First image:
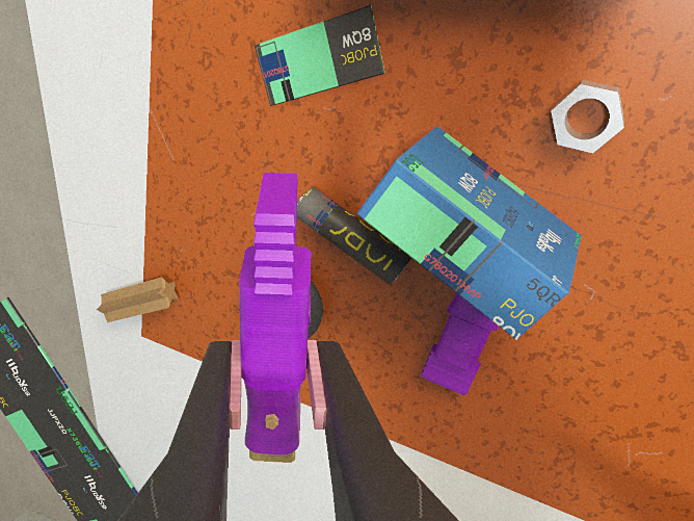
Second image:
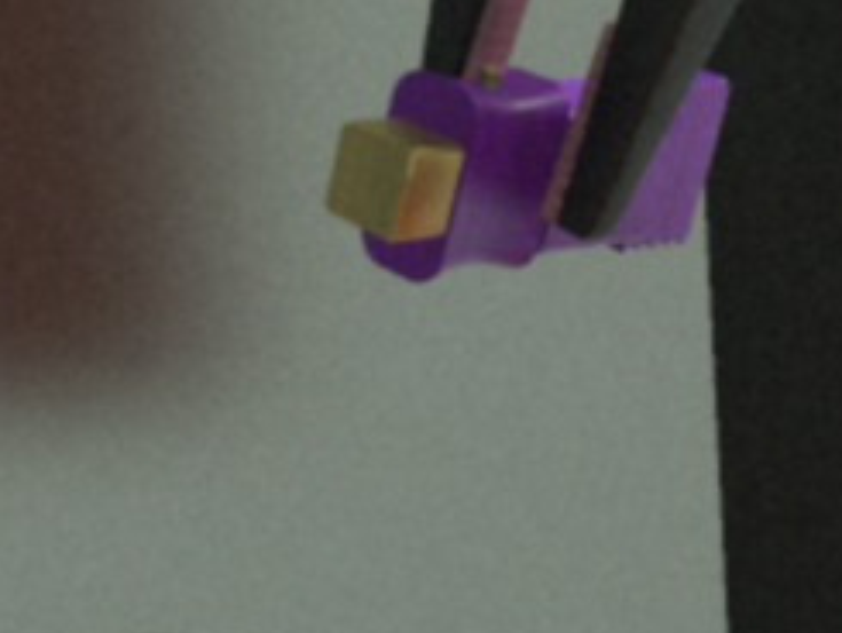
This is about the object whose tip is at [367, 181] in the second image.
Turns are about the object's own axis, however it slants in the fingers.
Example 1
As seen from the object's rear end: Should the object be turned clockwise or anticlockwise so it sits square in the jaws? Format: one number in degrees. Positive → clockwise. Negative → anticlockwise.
-5

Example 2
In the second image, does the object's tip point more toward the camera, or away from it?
toward
